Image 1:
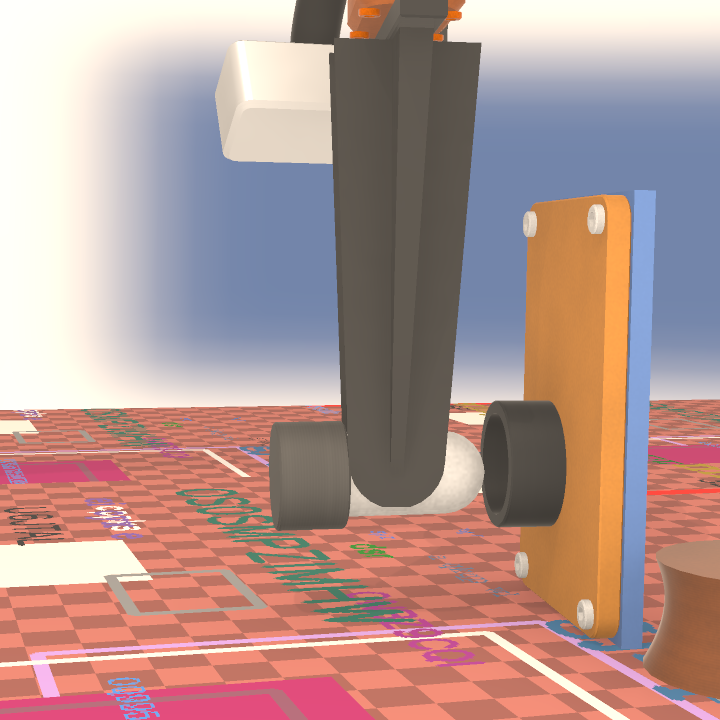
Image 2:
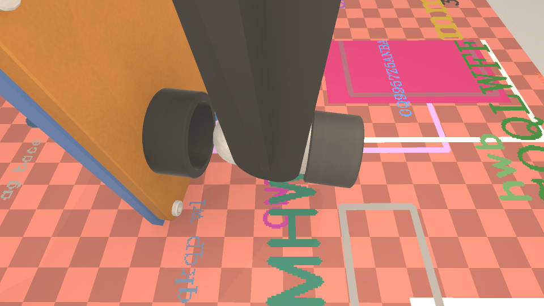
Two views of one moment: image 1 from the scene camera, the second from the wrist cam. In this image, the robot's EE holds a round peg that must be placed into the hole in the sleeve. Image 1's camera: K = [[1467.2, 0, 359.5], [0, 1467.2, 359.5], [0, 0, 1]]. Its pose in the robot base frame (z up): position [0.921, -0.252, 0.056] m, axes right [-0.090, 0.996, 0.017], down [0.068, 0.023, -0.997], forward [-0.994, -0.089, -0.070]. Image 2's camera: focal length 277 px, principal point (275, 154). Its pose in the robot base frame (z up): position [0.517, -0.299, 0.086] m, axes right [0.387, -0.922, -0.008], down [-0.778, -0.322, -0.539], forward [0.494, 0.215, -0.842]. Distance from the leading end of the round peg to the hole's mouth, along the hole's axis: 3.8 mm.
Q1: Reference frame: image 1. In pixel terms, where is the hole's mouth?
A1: (495, 463)

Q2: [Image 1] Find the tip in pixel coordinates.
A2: (482, 470)

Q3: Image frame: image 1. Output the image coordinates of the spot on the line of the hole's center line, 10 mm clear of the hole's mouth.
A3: (455, 463)

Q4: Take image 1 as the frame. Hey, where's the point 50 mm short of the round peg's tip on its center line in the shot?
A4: (278, 476)

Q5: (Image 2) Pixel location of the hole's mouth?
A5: (202, 135)

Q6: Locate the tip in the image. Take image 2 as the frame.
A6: (214, 134)

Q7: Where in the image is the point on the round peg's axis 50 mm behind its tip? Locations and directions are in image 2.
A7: (351, 151)

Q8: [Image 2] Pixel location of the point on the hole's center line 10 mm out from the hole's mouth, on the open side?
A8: (229, 138)

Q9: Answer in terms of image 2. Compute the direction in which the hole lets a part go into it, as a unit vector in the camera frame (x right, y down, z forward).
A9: [-0.99, -0.12, 0.08]

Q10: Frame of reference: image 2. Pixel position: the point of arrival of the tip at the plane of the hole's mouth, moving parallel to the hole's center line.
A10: (204, 133)

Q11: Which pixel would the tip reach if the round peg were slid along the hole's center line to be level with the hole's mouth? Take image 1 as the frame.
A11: (497, 470)

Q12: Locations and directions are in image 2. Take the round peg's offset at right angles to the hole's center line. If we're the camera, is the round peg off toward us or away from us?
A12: away from us

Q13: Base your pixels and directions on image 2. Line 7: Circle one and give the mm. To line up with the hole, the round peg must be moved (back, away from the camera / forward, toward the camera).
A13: Forward, toward the camera, 2.5 mm

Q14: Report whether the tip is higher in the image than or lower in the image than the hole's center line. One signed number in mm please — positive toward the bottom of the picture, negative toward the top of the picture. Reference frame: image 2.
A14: -0.9

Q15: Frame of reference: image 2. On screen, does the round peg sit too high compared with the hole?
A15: Yes

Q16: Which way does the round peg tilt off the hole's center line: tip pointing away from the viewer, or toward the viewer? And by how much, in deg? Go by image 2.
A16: Toward, 0.9 deg

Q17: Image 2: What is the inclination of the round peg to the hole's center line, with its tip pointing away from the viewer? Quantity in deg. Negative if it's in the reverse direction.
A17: -0.9

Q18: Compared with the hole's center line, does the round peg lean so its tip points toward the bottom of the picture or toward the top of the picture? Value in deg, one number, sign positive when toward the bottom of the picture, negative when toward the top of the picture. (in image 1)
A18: -1.0

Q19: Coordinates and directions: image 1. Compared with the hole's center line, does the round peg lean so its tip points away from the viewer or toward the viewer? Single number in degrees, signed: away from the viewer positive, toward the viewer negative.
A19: -0.1

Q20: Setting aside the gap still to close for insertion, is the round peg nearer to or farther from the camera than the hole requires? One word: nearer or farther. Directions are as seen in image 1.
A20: nearer
